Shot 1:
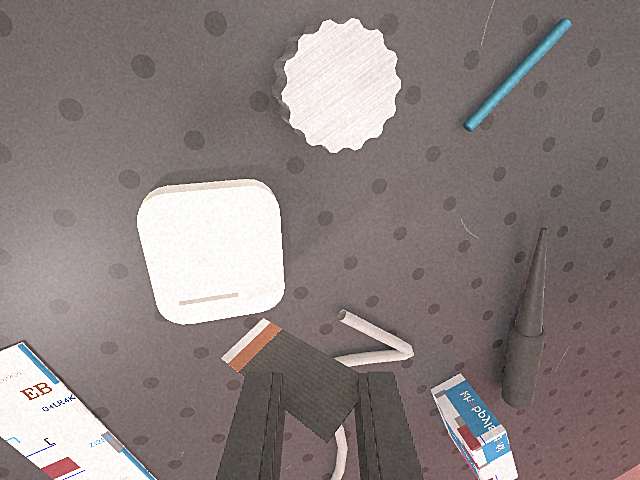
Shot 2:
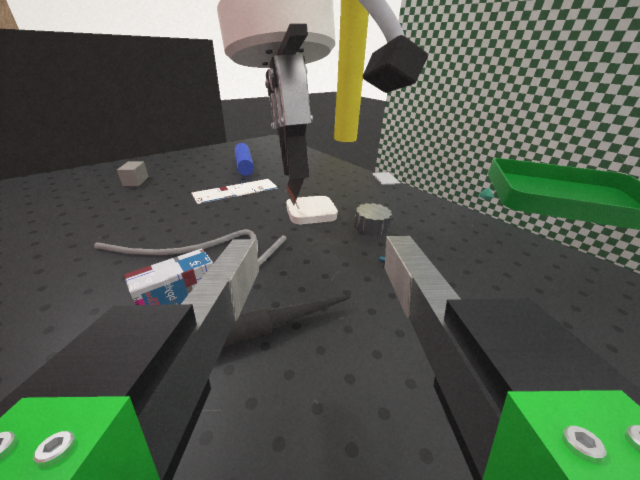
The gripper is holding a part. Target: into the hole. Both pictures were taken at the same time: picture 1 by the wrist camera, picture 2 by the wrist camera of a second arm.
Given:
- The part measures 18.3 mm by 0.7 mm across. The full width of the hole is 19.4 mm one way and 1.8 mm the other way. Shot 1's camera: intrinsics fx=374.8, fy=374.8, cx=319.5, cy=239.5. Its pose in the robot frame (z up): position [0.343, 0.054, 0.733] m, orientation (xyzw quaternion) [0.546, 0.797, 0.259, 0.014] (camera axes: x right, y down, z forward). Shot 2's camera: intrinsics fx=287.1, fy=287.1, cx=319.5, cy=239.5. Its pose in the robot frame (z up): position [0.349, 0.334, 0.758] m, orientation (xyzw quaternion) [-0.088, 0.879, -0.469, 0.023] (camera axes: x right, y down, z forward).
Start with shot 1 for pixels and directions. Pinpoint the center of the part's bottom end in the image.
[243, 338]
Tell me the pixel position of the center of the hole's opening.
[209, 299]
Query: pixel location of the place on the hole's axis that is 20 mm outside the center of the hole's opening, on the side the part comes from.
[209, 338]
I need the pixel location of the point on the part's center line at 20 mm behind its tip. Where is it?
[282, 364]
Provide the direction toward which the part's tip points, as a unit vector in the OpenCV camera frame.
[-0.70, -0.20, 0.69]
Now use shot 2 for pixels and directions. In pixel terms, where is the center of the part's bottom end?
[289, 198]
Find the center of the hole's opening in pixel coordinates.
[296, 204]
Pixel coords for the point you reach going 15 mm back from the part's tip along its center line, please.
[293, 188]
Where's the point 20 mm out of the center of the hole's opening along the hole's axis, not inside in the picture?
[296, 186]
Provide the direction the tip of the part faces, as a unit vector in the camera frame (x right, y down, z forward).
[-0.28, 0.46, 0.84]
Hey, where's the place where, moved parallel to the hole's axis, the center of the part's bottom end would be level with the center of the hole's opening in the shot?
[290, 209]
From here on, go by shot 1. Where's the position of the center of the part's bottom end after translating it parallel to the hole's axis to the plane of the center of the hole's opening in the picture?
[240, 315]
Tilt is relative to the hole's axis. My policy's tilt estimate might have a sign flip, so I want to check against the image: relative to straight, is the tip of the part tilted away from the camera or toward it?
The tip is tilted away from the camera.
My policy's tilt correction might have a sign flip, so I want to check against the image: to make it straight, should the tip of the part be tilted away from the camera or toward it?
The tip should be tilted toward the camera.
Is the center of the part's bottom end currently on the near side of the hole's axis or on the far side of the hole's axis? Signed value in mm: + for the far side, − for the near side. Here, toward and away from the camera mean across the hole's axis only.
8.1
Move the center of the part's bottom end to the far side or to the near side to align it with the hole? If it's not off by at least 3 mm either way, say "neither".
near side
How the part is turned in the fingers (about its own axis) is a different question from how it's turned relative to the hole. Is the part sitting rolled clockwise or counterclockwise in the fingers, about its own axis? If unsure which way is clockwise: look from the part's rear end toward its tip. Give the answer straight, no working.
counterclockwise
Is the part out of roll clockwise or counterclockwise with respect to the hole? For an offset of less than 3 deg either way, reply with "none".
counterclockwise
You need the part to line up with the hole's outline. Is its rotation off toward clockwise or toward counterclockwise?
It's off toward counterclockwise.
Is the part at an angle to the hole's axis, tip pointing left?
yes
